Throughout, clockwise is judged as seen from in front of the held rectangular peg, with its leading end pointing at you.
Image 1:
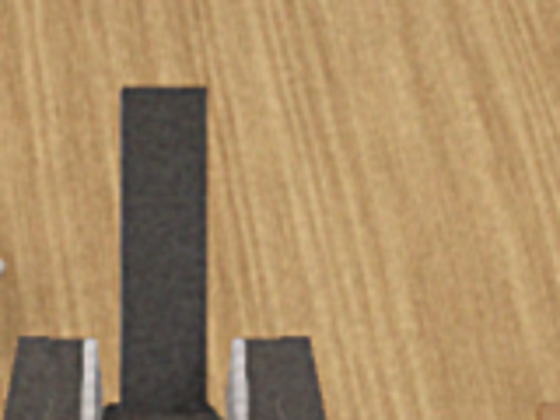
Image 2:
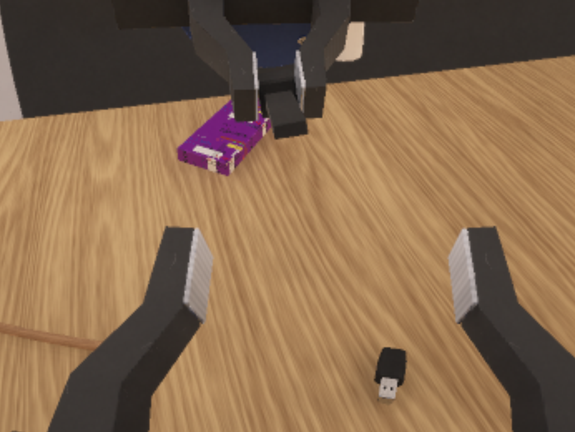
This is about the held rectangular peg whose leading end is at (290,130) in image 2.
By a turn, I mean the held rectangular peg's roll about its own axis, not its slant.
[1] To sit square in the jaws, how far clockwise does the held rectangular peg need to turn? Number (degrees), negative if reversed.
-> 7

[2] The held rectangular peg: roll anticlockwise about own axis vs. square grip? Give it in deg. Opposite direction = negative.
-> 7

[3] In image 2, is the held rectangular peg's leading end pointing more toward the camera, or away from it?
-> toward
